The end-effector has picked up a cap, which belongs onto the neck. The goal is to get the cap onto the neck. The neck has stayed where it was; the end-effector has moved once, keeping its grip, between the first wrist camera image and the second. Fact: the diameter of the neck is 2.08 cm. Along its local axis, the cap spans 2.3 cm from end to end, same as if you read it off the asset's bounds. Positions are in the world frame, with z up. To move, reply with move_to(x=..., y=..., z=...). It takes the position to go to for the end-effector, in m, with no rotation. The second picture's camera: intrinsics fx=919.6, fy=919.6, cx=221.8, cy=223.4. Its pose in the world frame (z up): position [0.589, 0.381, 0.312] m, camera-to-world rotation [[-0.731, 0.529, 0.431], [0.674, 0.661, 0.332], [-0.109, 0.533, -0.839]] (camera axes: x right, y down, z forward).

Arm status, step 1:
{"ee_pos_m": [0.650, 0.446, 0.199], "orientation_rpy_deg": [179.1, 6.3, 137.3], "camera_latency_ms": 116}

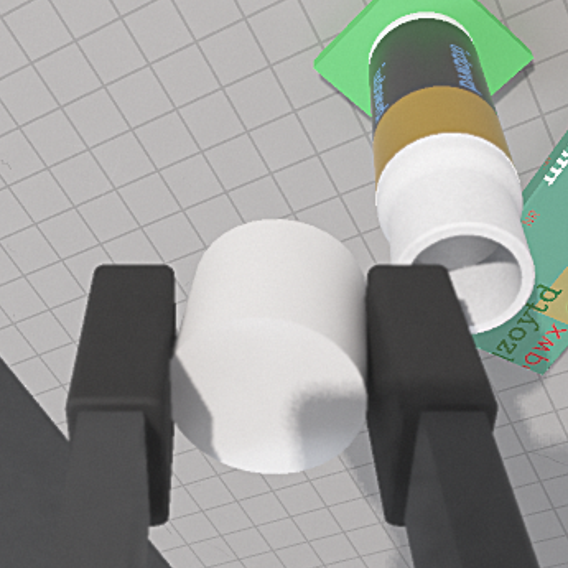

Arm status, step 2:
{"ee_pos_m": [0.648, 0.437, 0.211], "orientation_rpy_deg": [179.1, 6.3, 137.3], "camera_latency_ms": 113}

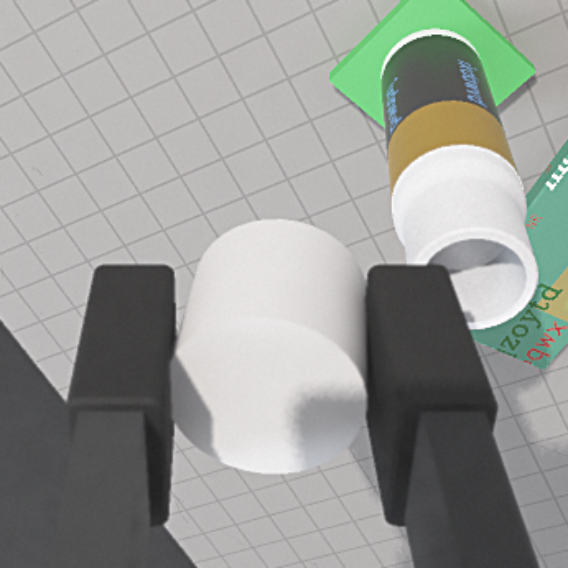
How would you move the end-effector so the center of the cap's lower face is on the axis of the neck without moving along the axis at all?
move_to(x=0.631, y=0.465, z=0.211)

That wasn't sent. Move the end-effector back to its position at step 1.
move_to(x=0.650, y=0.446, z=0.199)

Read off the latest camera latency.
113 ms

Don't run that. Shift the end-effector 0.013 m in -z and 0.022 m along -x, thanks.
move_to(x=0.626, y=0.437, z=0.198)
